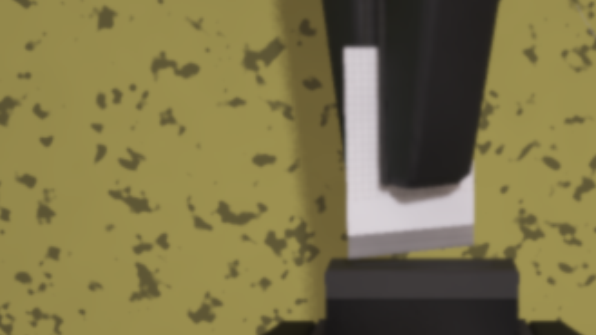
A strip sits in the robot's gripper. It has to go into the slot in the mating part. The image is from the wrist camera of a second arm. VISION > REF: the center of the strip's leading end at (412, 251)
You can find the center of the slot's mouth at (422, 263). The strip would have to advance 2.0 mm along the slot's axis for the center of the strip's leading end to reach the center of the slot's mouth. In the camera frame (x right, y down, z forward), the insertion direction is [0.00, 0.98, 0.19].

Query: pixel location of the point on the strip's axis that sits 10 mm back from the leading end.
(412, 195)
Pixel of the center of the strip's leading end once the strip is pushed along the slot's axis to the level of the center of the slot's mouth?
(412, 262)
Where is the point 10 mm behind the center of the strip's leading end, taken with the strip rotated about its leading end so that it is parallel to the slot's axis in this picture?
(412, 195)
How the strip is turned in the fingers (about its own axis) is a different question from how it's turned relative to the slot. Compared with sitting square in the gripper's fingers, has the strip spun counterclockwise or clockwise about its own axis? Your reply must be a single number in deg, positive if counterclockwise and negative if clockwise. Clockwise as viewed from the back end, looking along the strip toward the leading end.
-11
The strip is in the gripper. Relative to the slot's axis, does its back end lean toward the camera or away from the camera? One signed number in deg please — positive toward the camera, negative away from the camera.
0
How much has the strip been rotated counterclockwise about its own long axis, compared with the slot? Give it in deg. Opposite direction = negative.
25
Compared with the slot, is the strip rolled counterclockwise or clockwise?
Counterclockwise
